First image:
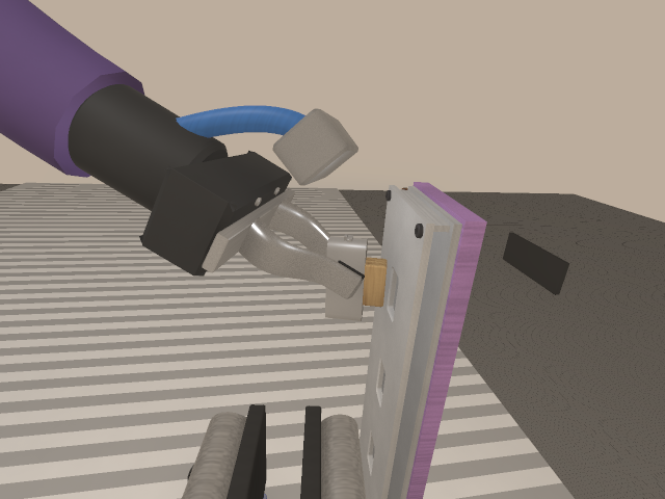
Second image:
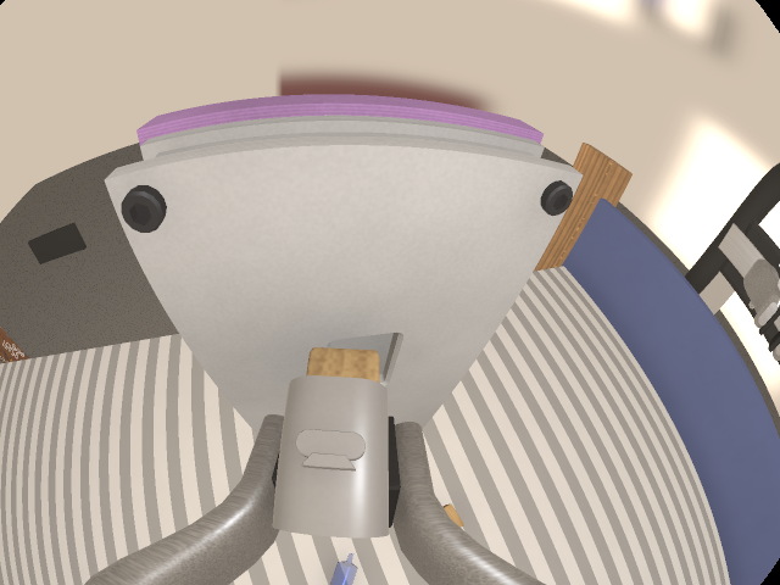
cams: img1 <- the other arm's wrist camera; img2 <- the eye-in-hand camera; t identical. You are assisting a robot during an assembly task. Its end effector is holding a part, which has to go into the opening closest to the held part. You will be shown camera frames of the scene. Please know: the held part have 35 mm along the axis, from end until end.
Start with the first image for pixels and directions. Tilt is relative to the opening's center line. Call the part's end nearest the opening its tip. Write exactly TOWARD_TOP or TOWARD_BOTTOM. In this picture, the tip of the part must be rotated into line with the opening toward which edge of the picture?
TOWARD_TOP
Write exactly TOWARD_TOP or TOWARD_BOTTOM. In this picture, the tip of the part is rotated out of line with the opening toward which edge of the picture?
TOWARD_BOTTOM
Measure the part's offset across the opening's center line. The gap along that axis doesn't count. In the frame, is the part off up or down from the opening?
up
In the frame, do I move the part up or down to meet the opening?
down
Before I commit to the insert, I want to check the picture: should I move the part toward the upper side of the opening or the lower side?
Move it toward the lower side in the picture.
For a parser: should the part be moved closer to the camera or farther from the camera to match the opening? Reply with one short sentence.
It should be moved closer to the camera.
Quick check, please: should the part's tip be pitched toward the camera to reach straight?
No
